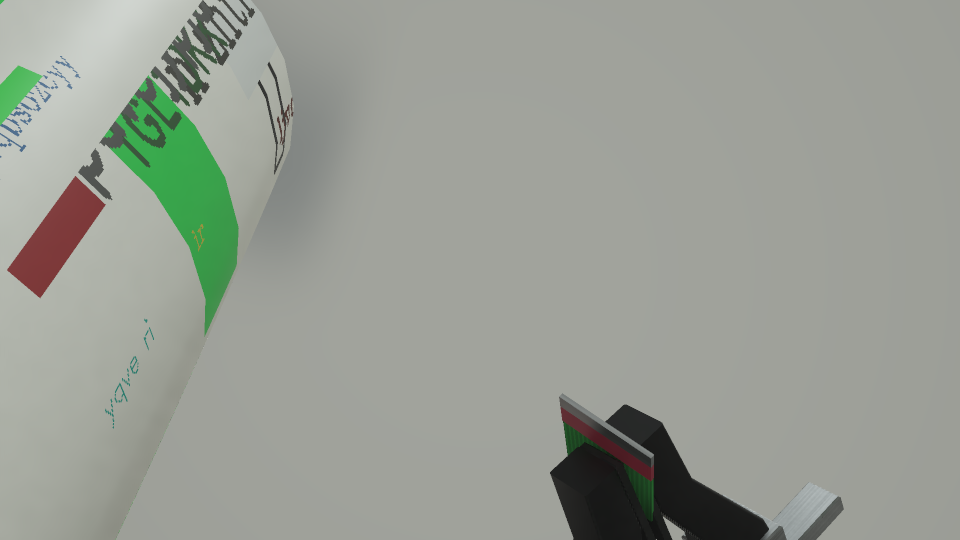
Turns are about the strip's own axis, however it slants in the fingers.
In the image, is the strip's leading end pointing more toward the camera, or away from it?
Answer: toward

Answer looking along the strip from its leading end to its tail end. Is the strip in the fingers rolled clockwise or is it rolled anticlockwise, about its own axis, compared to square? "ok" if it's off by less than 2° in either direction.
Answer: anticlockwise
